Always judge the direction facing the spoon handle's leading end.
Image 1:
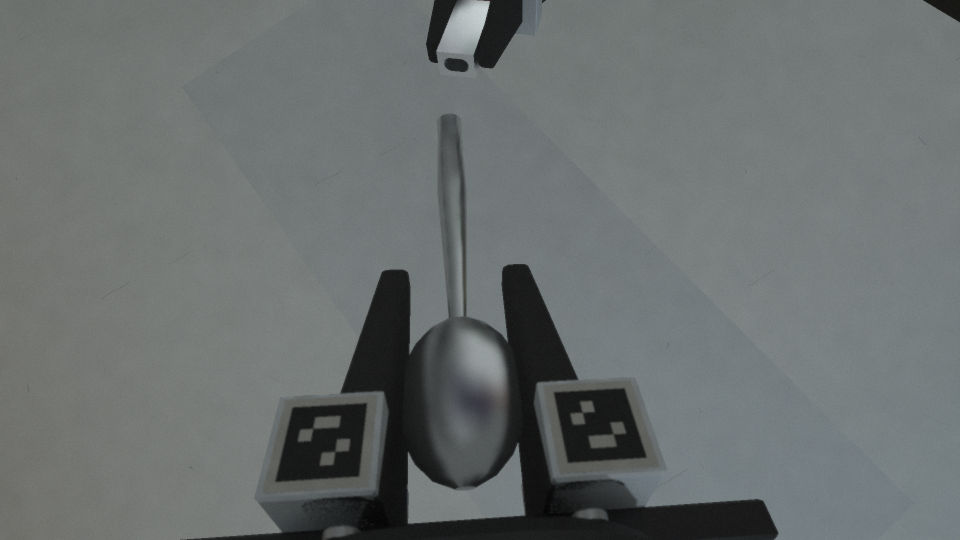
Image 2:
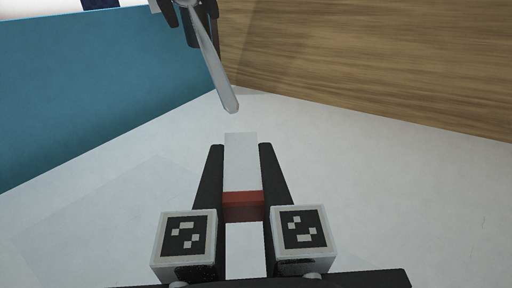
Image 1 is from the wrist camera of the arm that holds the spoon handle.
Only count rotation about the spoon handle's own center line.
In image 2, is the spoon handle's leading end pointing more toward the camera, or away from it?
toward
